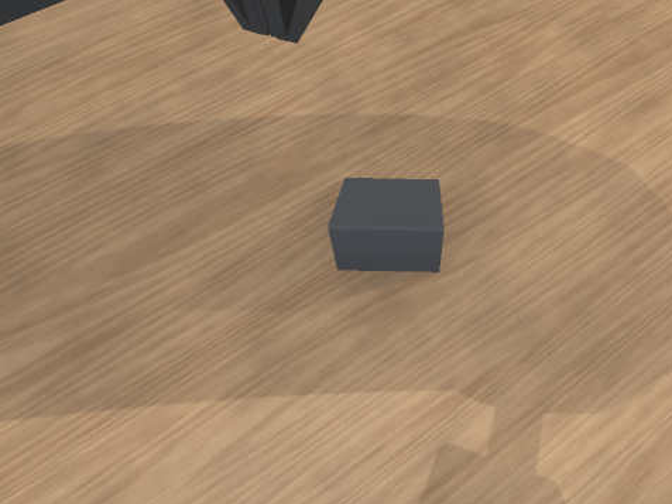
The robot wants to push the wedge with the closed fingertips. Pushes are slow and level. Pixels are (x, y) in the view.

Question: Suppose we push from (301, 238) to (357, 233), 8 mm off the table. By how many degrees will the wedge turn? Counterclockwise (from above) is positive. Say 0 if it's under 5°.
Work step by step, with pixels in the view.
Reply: In the view, it goes mostly right.
The center of mass is at (389, 223). Projected to the push's height, it's at (389, 229).
The push's line passes through the center of mass.
Pushing right, through the center of mass, slides it with almost no turn.
Answer: 0
